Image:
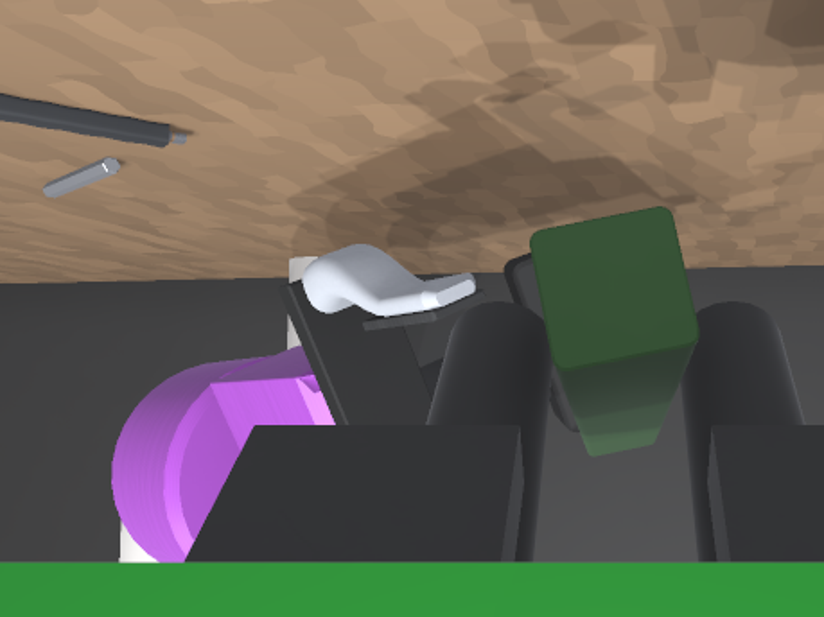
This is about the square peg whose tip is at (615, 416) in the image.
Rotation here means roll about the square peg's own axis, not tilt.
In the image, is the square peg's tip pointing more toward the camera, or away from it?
away
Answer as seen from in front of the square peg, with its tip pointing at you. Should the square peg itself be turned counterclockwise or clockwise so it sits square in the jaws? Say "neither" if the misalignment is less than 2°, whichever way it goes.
counterclockwise
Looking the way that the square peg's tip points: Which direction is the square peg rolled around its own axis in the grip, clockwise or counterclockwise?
counterclockwise
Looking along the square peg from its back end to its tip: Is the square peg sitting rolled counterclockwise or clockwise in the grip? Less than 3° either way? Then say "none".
counterclockwise
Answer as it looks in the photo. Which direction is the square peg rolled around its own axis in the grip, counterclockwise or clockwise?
counterclockwise
